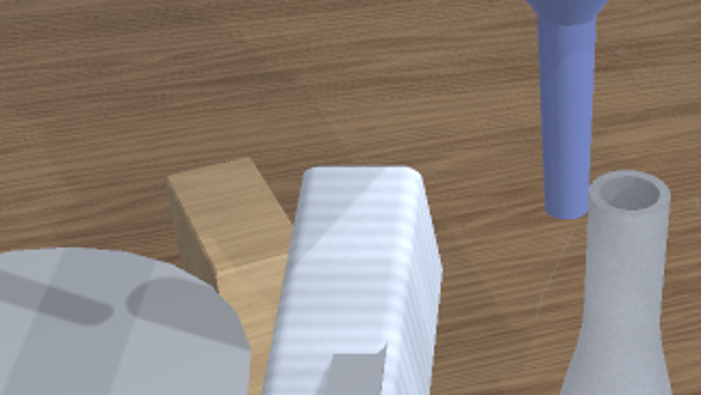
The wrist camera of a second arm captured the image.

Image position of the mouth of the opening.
[629, 192]

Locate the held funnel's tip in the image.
[566, 207]

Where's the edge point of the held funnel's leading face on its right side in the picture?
[588, 208]

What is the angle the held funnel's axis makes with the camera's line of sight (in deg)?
57.0°

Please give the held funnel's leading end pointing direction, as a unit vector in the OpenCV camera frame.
[-0.04, 0.81, 0.58]

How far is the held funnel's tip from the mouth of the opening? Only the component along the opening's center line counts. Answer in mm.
0.6 mm

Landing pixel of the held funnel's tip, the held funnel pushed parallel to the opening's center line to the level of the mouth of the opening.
[566, 210]

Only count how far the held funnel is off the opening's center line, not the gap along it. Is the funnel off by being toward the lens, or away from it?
Toward the lens, 5.9 mm.

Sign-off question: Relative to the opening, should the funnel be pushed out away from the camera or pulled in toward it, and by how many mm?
Out away from the camera, 5.9 mm

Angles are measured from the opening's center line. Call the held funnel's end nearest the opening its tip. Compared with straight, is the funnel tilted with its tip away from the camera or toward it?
It's tilted with its tip toward the camera.

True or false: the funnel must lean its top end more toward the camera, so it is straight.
True

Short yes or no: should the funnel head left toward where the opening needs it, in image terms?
No

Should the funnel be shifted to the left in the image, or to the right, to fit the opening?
It should be shifted to the right.
